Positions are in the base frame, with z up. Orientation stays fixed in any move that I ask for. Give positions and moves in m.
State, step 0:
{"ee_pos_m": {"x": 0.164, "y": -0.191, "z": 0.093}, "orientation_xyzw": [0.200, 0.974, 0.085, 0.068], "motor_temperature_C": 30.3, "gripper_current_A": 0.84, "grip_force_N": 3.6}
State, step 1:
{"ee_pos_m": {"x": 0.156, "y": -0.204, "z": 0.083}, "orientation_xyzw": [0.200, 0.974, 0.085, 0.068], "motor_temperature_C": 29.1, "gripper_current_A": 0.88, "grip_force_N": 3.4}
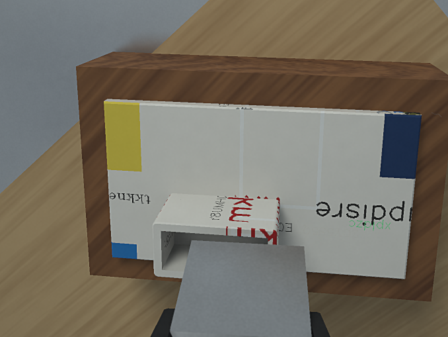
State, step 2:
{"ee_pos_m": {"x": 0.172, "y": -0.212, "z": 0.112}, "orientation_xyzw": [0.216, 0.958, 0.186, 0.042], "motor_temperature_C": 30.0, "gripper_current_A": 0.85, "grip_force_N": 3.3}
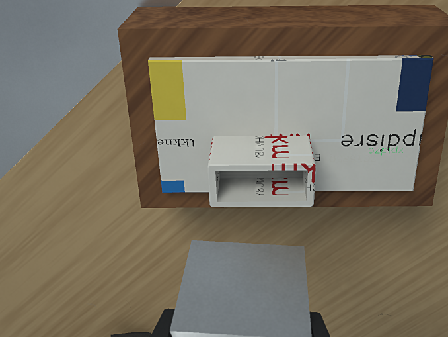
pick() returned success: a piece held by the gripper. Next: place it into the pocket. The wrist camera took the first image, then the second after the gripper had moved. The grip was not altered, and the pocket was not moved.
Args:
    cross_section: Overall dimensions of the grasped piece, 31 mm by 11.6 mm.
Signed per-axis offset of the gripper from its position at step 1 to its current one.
{"x": 0.016, "y": -0.008, "z": 0.029}
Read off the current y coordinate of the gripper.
-0.212
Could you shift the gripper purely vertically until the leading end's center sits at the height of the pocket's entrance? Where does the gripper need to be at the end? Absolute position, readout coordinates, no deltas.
{"x": 0.172, "y": -0.212, "z": 0.074}
